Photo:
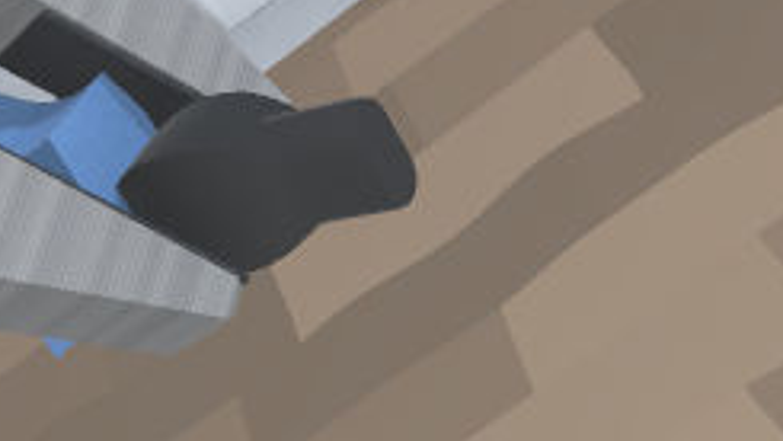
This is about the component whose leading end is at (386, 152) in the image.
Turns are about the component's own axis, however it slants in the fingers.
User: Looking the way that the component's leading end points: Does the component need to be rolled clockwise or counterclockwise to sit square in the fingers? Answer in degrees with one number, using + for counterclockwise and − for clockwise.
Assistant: -18
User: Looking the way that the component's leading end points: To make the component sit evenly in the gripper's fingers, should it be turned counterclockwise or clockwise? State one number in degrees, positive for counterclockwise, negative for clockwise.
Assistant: -18
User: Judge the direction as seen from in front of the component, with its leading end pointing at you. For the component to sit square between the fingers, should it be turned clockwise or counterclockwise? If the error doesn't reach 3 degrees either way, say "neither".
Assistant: counterclockwise
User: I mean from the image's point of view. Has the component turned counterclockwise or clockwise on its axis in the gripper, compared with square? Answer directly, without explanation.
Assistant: clockwise
